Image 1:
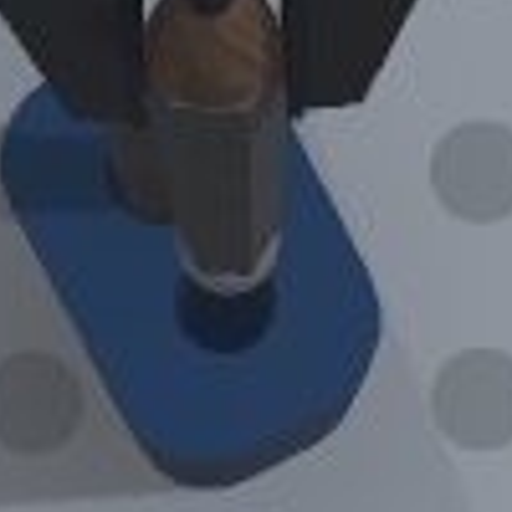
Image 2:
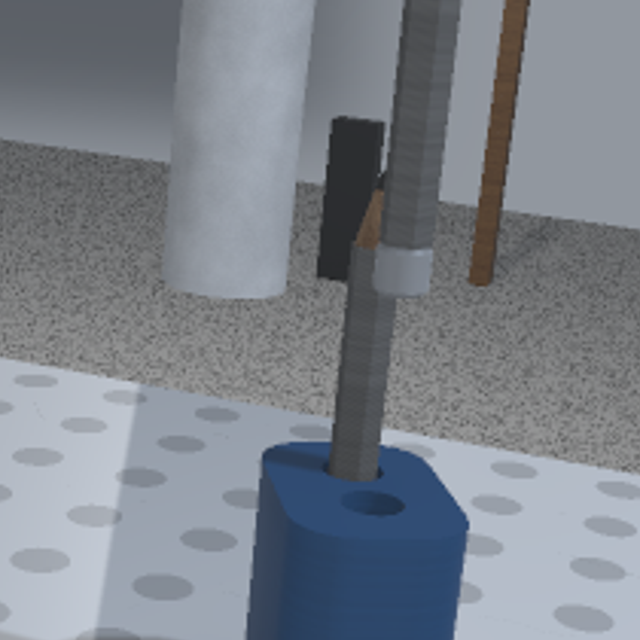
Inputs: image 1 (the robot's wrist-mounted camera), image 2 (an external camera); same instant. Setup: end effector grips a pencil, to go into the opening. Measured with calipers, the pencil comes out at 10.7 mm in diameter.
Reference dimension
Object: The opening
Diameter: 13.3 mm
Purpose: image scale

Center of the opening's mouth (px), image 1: (224, 301)
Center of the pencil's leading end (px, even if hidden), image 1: (228, 245)
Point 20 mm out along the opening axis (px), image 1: (222, 275)
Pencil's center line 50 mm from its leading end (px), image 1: (220, 141)
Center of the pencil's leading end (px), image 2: (400, 292)
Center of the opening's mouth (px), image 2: (372, 503)
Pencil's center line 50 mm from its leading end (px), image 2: (429, 25)
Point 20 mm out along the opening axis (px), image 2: (382, 408)
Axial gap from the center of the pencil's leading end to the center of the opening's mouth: 44 mm
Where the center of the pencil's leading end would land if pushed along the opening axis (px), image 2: (375, 505)
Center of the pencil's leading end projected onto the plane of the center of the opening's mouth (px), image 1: (231, 307)
